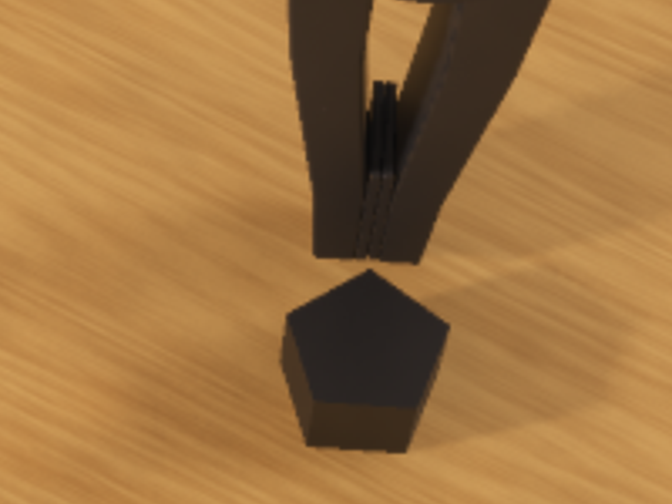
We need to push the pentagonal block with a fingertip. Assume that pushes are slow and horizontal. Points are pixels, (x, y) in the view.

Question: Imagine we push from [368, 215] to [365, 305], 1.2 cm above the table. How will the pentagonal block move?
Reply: It slides along with almost no turn.
